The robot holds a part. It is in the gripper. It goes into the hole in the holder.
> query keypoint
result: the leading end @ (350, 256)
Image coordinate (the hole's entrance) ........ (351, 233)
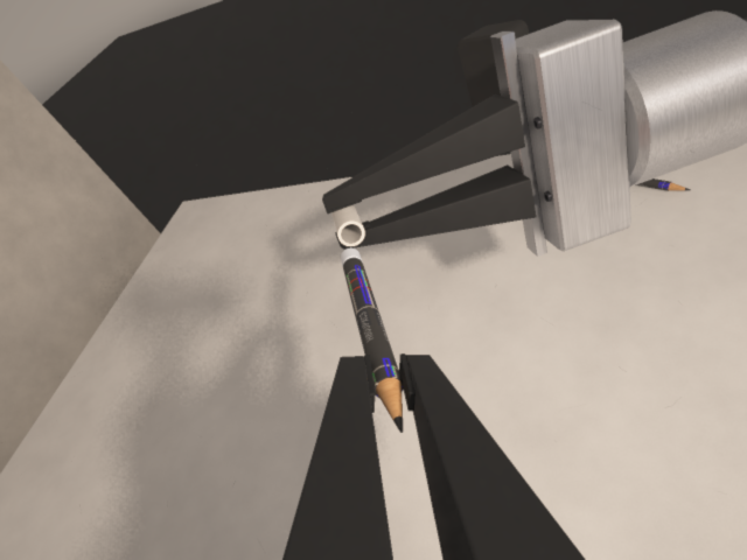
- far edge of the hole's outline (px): (354, 243)
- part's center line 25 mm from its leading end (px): (359, 287)
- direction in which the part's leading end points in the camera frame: [-0.17, -0.47, 0.87]
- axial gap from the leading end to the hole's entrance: 22.3 mm
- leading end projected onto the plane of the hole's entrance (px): (343, 234)
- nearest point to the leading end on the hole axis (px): (358, 255)
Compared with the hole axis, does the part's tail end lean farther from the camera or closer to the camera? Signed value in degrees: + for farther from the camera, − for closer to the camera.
1
